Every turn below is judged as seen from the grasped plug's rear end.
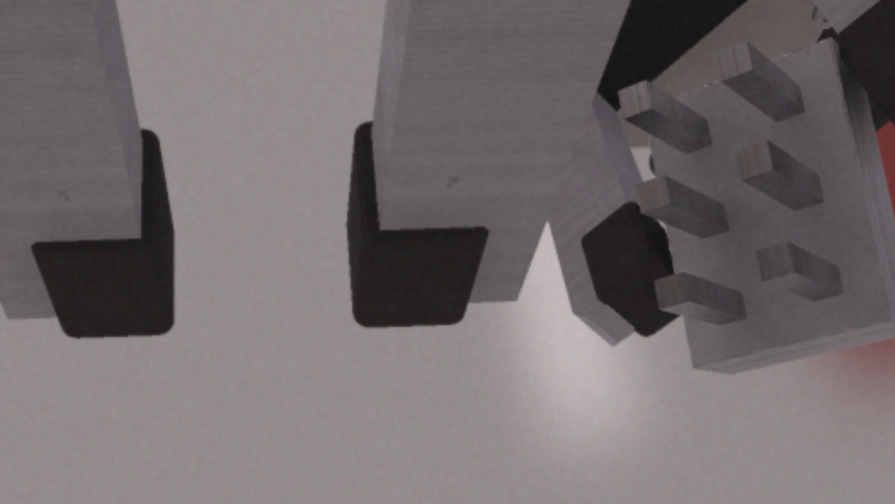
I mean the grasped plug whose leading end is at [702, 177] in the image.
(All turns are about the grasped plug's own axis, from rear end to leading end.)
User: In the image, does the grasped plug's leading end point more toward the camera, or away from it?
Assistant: Toward
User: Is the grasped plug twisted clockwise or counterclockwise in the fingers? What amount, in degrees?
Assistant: Counterclockwise, 21.7°
